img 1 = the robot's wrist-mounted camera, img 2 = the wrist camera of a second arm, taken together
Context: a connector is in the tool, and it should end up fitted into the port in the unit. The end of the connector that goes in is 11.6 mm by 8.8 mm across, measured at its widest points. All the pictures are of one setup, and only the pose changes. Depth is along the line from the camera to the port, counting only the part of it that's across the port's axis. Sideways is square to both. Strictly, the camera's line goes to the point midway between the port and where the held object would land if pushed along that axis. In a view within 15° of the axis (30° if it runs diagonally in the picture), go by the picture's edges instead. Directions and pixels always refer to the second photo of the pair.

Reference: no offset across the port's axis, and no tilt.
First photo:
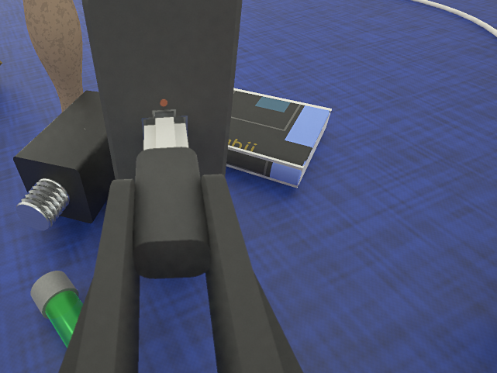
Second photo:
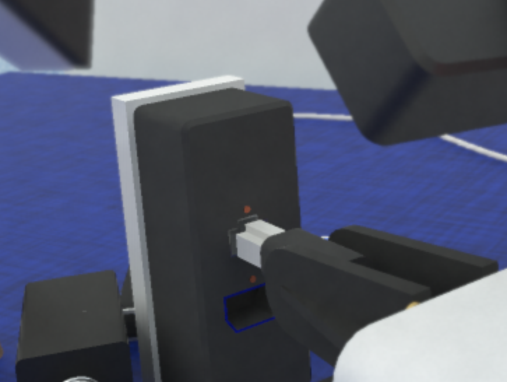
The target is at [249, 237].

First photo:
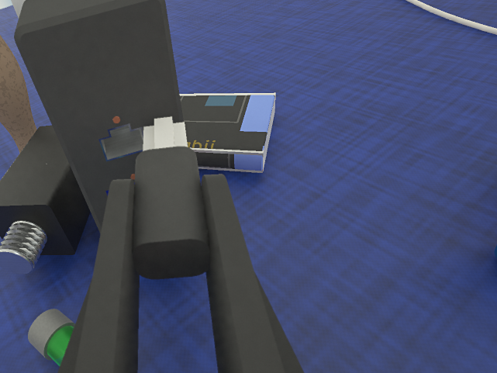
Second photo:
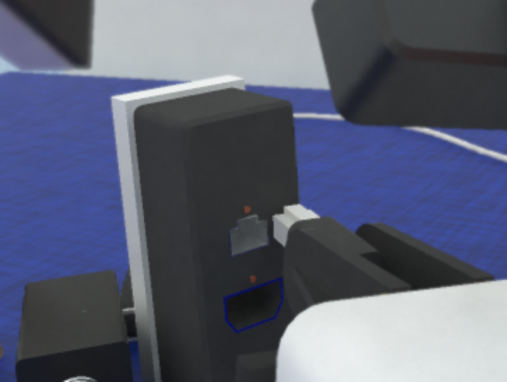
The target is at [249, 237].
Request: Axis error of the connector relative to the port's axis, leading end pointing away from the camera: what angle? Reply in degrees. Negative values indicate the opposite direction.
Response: +10
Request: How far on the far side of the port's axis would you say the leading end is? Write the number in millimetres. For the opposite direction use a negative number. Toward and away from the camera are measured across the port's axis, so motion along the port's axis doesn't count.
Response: +9.0
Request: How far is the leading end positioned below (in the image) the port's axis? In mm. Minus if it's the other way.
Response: -8.8
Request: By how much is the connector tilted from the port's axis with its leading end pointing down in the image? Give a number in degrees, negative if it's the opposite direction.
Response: -8
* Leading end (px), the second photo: [291, 223]
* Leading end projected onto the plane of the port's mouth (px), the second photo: [283, 219]
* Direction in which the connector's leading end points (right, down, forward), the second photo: [-0.43, -0.19, 0.88]
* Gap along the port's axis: 4.0 mm

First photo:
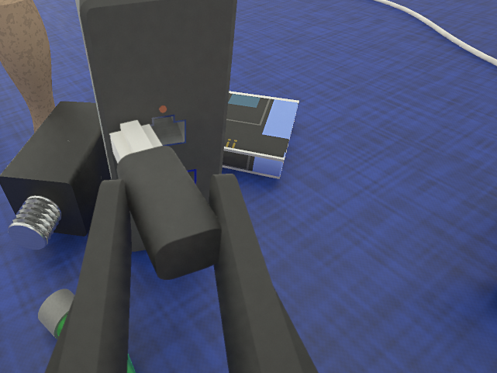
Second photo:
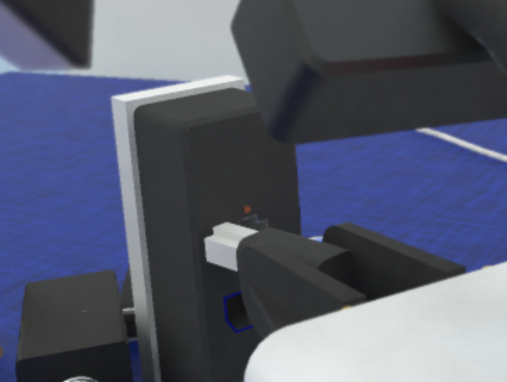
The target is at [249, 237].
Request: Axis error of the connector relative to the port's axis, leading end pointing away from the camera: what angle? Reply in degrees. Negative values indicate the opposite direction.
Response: -7
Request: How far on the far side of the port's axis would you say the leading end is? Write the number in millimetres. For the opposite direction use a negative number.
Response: -9.0
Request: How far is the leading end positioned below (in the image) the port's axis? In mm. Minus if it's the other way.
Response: +4.7
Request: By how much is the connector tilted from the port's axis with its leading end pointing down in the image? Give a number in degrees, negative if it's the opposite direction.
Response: +6
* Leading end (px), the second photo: [221, 243]
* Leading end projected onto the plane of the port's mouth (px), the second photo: [218, 241]
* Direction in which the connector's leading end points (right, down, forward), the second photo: [-0.73, -0.10, 0.67]
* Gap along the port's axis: 1.5 mm
